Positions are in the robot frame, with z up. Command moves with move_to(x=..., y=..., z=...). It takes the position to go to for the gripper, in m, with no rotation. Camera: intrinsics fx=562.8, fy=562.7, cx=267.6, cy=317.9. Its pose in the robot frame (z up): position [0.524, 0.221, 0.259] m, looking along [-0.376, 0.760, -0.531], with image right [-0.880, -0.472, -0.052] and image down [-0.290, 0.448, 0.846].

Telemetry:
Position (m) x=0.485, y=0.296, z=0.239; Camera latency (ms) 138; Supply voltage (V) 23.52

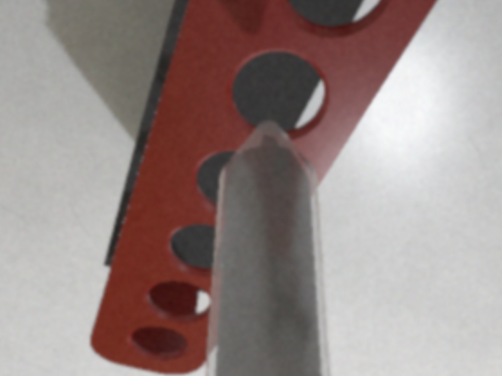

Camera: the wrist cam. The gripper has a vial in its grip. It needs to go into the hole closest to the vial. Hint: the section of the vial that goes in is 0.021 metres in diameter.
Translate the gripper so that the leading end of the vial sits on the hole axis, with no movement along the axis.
move_to(x=0.482, y=0.297, z=0.239)
